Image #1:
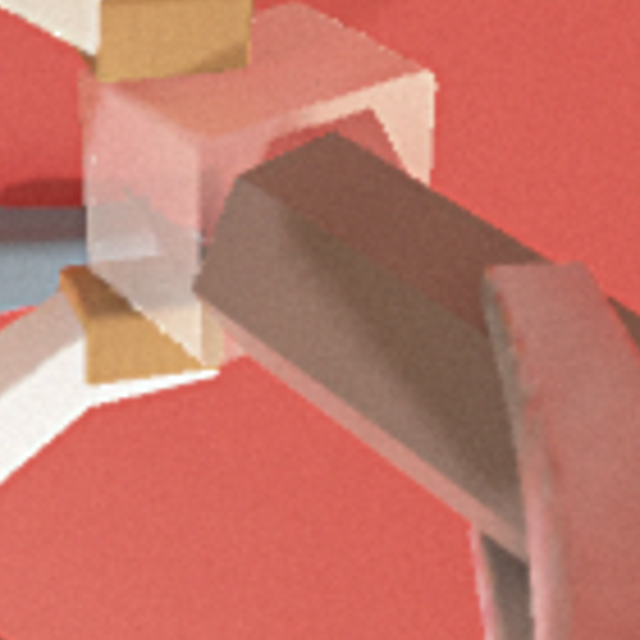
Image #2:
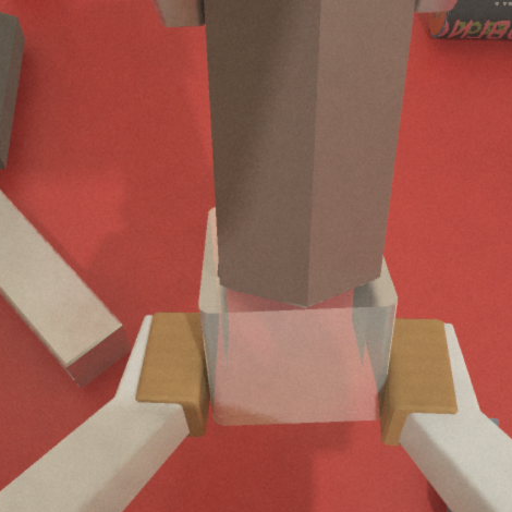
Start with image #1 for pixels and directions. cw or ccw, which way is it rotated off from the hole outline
ccw

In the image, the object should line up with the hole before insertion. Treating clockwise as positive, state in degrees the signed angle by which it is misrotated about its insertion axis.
-4°

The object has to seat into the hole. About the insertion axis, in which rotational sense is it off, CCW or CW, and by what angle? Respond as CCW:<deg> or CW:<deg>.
CCW:4

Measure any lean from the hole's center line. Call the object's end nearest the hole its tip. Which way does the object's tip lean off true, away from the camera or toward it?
Toward

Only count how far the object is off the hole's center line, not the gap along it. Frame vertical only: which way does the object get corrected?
Toward the top

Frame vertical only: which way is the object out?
Toward the bottom

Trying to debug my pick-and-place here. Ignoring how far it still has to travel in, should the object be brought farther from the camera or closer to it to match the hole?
Farther
